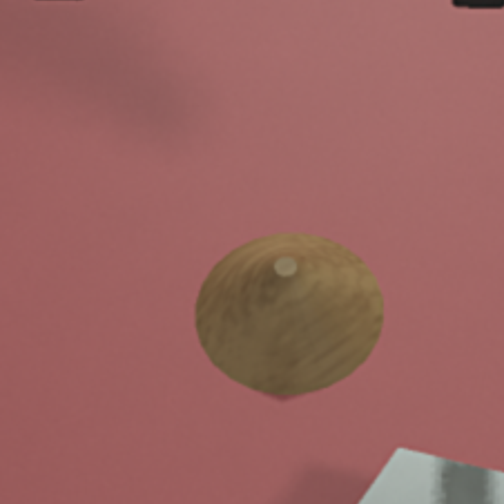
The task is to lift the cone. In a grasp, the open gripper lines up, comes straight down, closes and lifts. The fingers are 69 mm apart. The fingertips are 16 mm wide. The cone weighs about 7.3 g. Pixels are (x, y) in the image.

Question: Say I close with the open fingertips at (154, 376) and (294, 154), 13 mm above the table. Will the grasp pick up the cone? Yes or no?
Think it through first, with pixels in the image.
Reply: Way in: clear.
The fingers overlap it by 2 mm from their tips.
They meet a corner or a slope.
That's too steep for friction to hold.
Answer: No
